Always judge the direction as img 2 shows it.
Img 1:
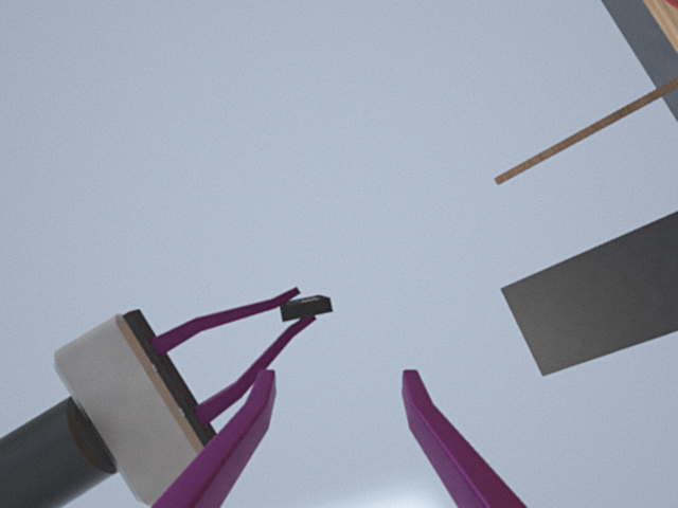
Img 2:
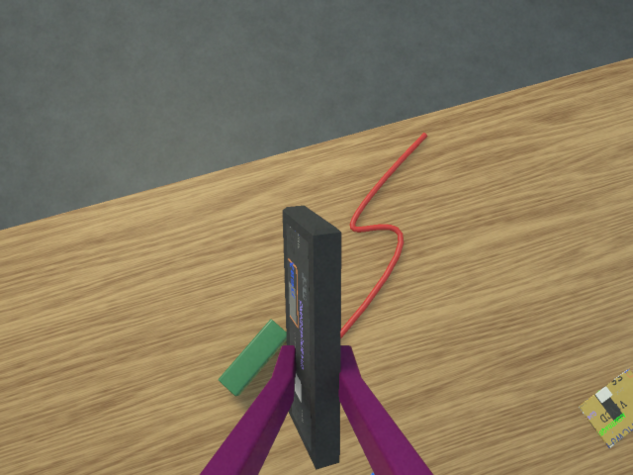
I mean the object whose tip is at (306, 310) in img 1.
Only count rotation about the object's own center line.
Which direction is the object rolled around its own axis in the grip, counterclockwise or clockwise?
Counterclockwise

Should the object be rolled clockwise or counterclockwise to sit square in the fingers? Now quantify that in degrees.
Clockwise, 21°

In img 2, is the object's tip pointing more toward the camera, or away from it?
Away
